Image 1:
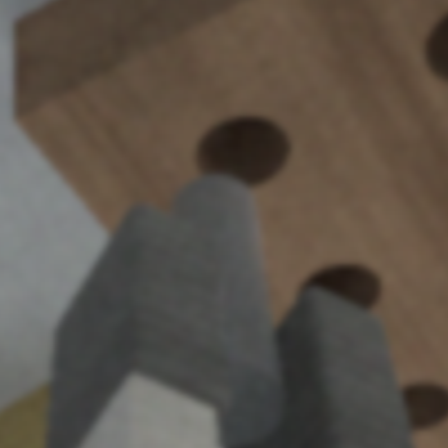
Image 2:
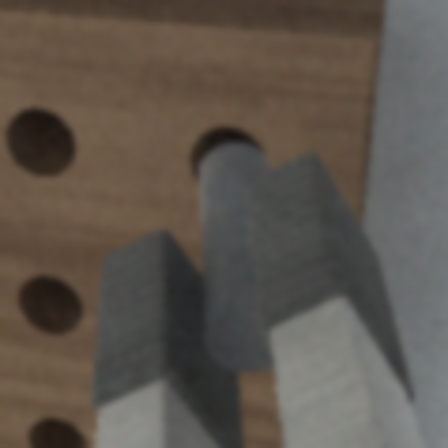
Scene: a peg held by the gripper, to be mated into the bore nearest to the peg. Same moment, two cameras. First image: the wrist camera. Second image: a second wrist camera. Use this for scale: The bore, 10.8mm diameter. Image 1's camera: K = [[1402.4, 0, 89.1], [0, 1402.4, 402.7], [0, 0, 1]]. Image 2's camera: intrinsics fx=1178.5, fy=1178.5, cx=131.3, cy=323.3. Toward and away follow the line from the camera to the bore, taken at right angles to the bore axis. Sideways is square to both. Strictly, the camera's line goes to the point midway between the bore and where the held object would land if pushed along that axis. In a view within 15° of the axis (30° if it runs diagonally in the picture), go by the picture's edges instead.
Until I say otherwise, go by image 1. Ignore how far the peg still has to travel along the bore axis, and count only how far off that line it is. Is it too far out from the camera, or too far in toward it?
Too far in toward the camera, 2 mm.
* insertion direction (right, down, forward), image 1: [-0.04, -0.77, 0.63]
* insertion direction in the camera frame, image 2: [0.27, -0.52, 0.81]

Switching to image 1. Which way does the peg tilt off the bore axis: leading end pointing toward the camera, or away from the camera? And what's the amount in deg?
away, 15°
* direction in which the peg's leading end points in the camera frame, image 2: [0.03, -0.60, 0.80]
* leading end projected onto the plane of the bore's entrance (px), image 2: [250, 142]
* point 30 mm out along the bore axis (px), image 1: [276, 351]
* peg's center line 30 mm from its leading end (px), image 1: [227, 374]
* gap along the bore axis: 11 mm
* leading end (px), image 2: [235, 175]
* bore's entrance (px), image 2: [228, 162]
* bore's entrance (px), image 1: [242, 153]
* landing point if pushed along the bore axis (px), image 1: [203, 148]

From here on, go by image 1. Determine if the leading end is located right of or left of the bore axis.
left

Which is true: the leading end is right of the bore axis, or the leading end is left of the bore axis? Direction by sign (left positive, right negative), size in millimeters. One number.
4
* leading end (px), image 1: [213, 213]
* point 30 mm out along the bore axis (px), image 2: [176, 267]

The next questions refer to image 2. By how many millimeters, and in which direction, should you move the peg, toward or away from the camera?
4 mm away from the camera

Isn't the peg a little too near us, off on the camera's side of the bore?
Yes
